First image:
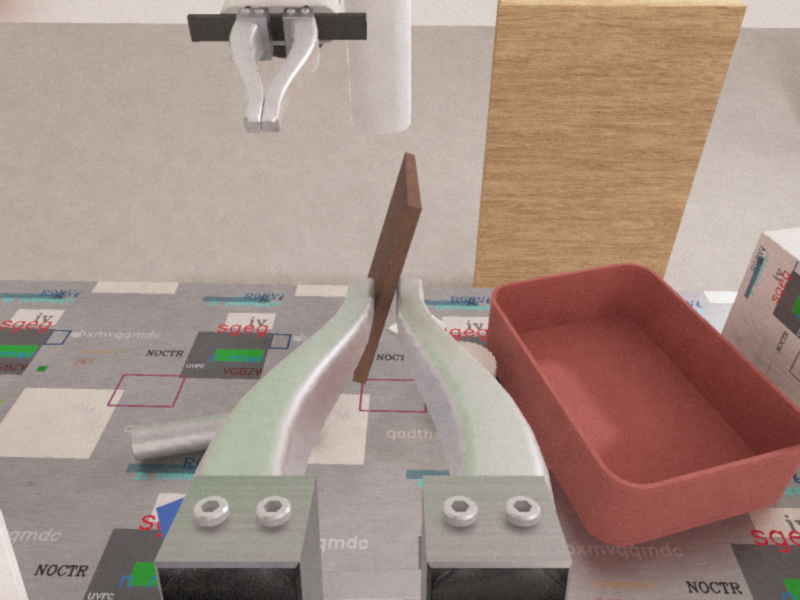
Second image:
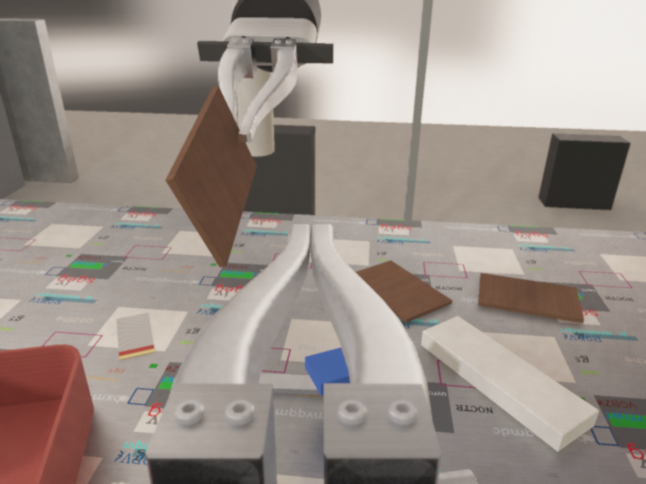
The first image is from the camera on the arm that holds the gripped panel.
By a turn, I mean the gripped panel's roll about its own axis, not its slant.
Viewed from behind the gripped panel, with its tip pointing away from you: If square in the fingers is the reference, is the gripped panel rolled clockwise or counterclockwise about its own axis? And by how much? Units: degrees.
clockwise, 17°
